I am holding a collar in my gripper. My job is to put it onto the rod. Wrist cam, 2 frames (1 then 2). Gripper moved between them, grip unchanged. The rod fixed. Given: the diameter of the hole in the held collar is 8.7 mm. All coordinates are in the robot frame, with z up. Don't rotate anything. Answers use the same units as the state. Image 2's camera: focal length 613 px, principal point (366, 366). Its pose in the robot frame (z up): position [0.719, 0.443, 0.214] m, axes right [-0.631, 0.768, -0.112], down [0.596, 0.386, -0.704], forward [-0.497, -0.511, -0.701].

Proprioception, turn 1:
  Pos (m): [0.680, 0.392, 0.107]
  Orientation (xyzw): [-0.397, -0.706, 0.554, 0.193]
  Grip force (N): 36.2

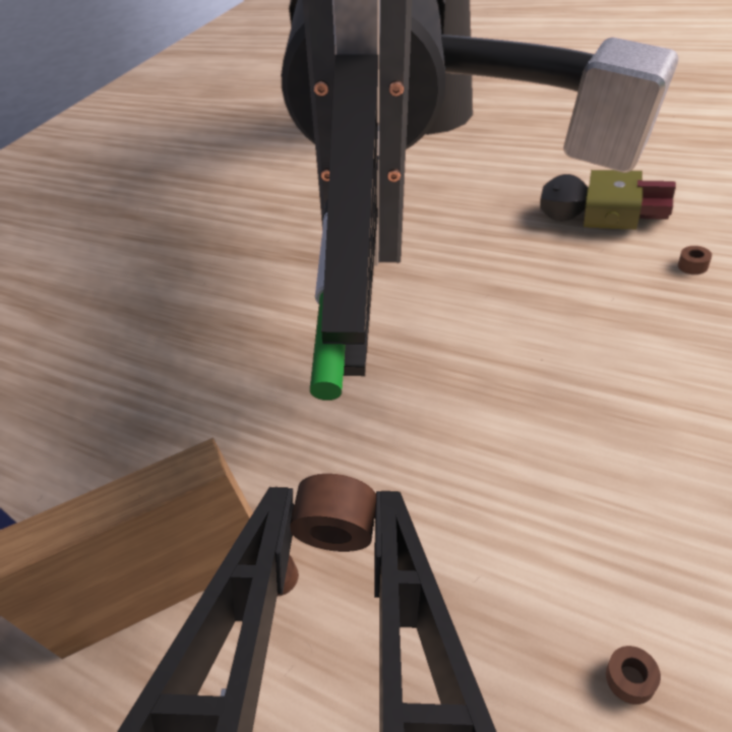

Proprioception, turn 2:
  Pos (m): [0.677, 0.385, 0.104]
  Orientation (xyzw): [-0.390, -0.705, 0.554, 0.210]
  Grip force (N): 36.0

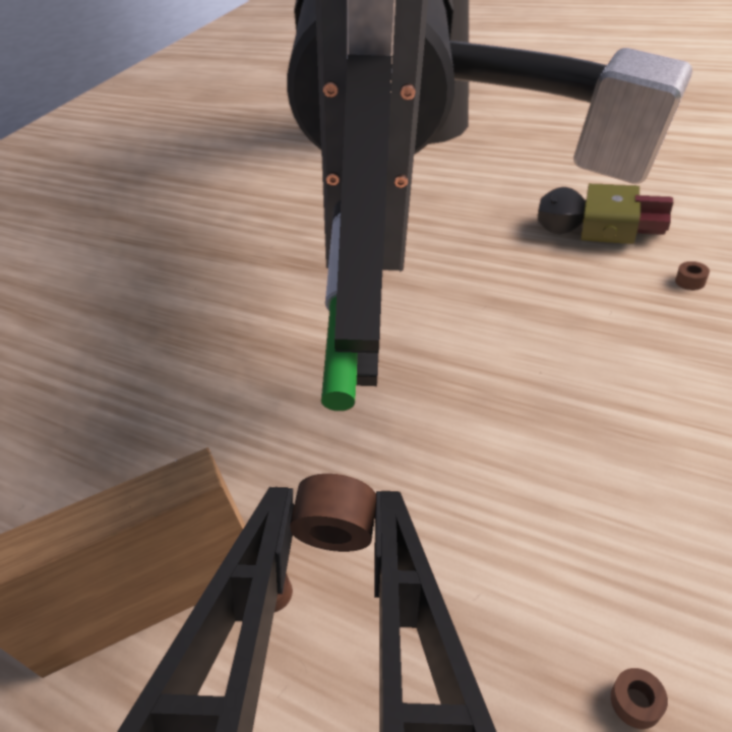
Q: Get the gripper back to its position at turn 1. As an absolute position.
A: [0.680, 0.392, 0.107]
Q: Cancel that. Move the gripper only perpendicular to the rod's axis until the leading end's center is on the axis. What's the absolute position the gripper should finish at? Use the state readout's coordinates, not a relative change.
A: [0.678, 0.384, 0.104]
